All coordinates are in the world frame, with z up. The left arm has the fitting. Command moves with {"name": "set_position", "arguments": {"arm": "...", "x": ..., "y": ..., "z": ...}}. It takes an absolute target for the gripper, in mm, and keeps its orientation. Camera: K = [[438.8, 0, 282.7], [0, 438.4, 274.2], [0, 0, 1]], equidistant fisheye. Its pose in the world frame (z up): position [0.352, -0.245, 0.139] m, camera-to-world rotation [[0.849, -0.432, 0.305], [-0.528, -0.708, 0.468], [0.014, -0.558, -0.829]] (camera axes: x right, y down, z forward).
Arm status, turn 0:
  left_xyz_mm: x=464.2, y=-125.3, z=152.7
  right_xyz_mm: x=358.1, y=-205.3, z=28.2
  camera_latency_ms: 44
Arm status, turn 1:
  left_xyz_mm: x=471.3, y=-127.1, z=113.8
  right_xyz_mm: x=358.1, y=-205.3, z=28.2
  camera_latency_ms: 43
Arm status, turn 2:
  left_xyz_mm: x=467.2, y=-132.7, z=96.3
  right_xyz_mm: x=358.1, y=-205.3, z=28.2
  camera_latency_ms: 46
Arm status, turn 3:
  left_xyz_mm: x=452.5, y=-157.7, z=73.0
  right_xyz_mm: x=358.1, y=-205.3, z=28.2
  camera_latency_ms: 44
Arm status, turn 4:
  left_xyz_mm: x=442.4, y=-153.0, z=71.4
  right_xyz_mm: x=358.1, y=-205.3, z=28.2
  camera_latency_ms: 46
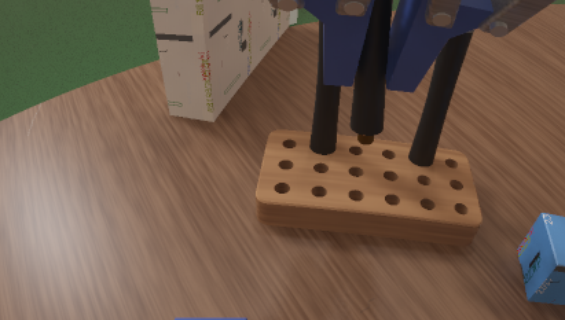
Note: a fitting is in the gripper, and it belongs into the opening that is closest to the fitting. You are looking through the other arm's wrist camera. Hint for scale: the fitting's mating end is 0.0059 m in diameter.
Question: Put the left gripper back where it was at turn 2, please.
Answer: {"name": "set_position", "arguments": {"arm": "left", "x": 467.2, "y": -132.7, "z": 96.3}}

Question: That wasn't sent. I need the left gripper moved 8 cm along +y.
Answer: {"name": "set_position", "arguments": {"arm": "left", "x": 442.4, "y": -73.0, "z": 71.4}}
